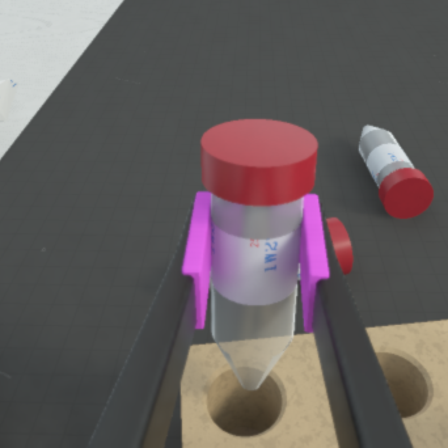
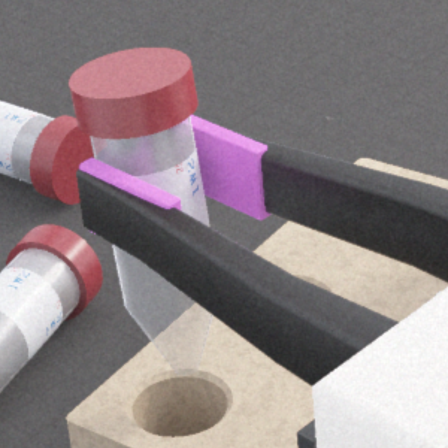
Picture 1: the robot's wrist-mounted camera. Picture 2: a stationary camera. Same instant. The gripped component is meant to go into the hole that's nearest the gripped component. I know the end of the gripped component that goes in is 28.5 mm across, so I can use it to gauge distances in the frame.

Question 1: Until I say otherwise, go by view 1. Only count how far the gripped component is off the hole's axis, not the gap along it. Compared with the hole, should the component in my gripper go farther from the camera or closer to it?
It should go farther from the camera.

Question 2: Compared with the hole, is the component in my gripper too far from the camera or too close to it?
It's too close to the camera.

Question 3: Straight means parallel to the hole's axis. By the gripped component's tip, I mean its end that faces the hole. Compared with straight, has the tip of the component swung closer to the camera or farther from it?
closer

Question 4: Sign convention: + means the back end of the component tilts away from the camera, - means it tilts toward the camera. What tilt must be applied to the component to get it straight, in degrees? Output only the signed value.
-6.3

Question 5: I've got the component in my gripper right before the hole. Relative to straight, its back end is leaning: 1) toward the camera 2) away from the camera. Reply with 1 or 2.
2

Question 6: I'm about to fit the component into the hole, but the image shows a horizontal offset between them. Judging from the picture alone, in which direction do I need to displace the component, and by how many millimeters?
Left, 2.3 mm.

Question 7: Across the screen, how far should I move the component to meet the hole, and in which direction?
2.3 mm to the left
